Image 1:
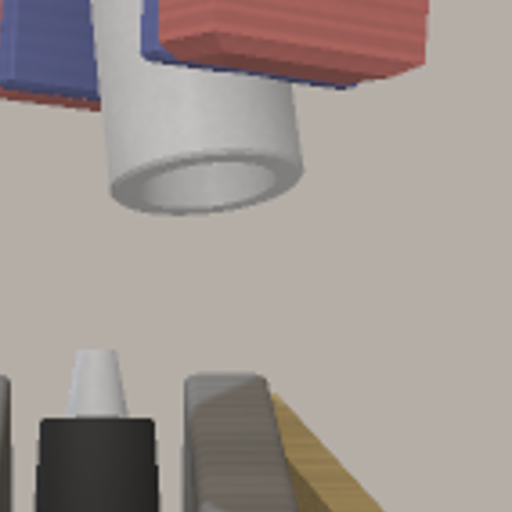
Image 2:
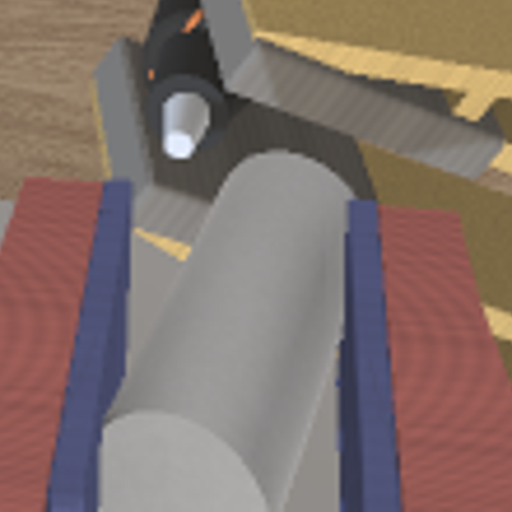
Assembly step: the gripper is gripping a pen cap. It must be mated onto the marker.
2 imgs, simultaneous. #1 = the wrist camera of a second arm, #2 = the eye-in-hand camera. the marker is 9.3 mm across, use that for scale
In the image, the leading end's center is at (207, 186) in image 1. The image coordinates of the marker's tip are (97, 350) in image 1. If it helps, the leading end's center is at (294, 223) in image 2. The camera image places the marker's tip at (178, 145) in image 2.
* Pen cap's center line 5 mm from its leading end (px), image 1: (199, 119)
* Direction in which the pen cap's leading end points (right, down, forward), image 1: [0.09, 0.91, -0.40]
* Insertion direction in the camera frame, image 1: [0.00, 0.96, -0.26]
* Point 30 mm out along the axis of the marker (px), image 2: (112, 388)
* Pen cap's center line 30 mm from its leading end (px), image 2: (177, 498)
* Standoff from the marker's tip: 10.6 mm
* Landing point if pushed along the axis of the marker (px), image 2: (305, 147)
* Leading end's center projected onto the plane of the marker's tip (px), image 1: (209, 338)
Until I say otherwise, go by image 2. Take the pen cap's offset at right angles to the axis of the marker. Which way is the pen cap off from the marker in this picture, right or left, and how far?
Right, 11.7 mm
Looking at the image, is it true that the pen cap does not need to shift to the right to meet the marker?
Yes
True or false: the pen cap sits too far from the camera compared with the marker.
False
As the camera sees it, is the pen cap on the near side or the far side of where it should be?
the near side
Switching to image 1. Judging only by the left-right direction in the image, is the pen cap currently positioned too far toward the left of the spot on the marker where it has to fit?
No
